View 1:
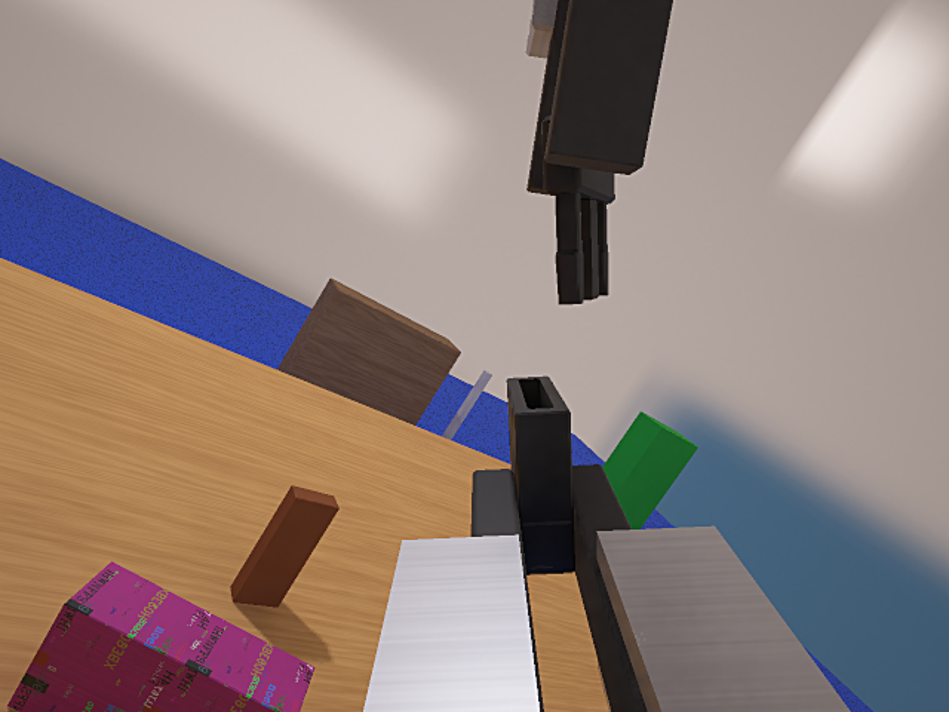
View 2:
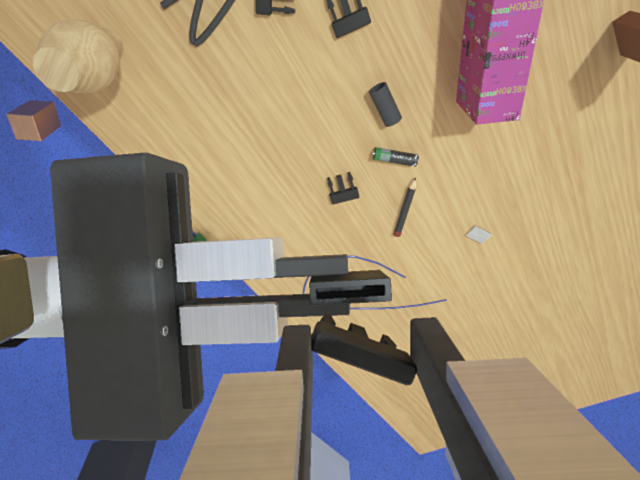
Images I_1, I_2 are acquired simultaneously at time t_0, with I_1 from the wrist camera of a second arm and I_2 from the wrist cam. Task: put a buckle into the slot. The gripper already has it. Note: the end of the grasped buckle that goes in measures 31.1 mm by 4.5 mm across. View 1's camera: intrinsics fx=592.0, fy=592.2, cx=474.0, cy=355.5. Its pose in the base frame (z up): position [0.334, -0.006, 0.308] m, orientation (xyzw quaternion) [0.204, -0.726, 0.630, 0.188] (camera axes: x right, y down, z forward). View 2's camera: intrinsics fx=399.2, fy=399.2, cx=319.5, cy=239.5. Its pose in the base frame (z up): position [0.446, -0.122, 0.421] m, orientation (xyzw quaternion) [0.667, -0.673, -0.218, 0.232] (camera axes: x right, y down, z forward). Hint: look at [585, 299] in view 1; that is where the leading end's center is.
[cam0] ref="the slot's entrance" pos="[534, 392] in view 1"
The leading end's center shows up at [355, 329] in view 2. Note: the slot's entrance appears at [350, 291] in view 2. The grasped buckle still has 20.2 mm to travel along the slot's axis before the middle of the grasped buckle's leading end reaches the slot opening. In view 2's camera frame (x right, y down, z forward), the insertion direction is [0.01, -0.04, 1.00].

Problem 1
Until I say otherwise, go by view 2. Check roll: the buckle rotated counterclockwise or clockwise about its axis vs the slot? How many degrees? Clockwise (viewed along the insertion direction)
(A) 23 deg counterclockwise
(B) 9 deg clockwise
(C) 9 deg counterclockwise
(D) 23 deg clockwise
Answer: D
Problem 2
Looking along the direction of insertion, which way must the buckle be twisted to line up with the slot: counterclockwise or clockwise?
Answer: counterclockwise
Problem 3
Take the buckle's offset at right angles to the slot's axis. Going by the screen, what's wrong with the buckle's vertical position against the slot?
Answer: It's low
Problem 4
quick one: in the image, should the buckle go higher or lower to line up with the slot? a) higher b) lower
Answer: a
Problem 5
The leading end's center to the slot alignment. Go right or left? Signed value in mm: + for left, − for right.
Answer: 0.7
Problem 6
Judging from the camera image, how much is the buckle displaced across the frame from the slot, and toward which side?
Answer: 0.7 mm toward the right
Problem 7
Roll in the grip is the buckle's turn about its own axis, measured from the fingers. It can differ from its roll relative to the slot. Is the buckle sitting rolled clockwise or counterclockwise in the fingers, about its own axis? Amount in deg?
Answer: Clockwise, 23 deg
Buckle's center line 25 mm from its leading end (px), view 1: [582, 182]
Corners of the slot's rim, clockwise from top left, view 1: [518, 379], [539, 378], [554, 408], [527, 409]
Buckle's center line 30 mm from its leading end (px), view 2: [362, 353]
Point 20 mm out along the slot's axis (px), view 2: [353, 300]
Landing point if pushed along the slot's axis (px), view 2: [352, 318]
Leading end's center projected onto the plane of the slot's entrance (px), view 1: [588, 389]
